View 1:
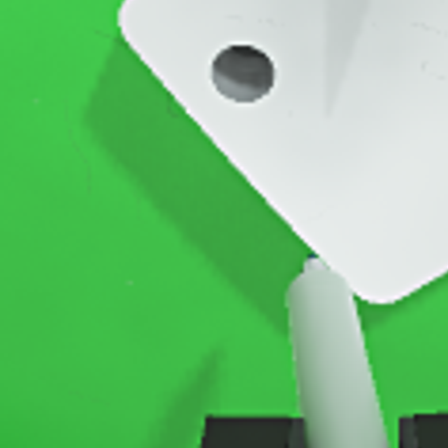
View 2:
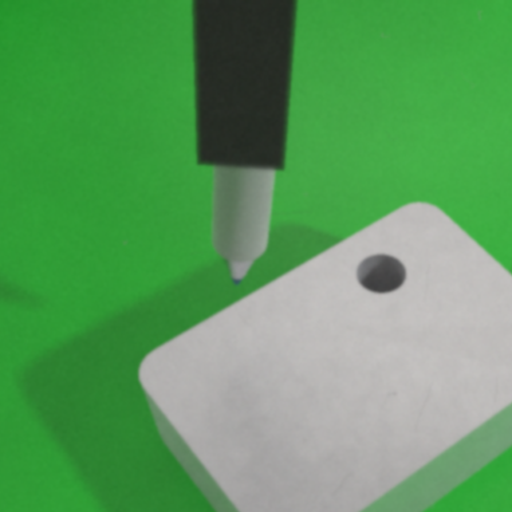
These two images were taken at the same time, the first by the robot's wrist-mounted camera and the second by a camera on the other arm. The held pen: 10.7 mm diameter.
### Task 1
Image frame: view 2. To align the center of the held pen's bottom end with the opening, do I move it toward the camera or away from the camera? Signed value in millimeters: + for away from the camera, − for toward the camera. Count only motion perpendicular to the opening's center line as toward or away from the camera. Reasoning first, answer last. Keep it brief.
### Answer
View 2: leading end at (236, 282), opening at (381, 273)
View 1: leading end at (312, 255), opening at (242, 74)
Let g be the gap along the axis, d the offset away from view 2's camera, and s the offset to the right in view 2
s ≈ -31.6 mm
In view 2 it looks -2.7 mm out along the axis: 0.63 g + 0.77 d + 0.09 s = -2.7
In view 1 it looks 19.0 mm across the axis (right is positive): -0.96 d - 0.29 s = 19.0
Solving: g = 12.8 mm, d = -10.2 mm
So: 10.2
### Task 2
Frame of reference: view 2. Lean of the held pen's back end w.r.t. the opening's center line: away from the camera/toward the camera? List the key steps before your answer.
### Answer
Leading end at (236, 282)
30 mm back along its center line: (242, 194)
If it were straight, that would be at (218, 180)
The difference has a component of 12.9 px toward the camera
At about 4.01 px/mm, that's 12.9 / 4.01 = 3.2 mm
Its back end leans asin(3.2 / 30) = 6° that way, so its leading end points away from the camera
So: Toward
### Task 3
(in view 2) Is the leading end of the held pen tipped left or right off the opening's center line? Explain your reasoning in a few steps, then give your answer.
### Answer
Leading end at (236, 282)
30 mm back along its center line: (242, 194)
If it were straight, that would be at (218, 180)
The difference has a component of 24.2 px right
At about 5.57 px/mm, that's 24.2 / 5.57 = 4.3 mm
Its back end leans asin(4.3 / 30) = 8° that way, so its leading end points left
So: Left
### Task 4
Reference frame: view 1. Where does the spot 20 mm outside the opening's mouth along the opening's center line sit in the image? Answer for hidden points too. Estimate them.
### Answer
(231, 124)
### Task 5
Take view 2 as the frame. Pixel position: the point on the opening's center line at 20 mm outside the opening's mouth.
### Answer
(382, 214)
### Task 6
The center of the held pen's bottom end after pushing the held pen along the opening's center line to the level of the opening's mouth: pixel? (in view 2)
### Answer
(243, 319)
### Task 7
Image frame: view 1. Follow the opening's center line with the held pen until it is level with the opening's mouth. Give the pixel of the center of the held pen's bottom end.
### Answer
(313, 218)
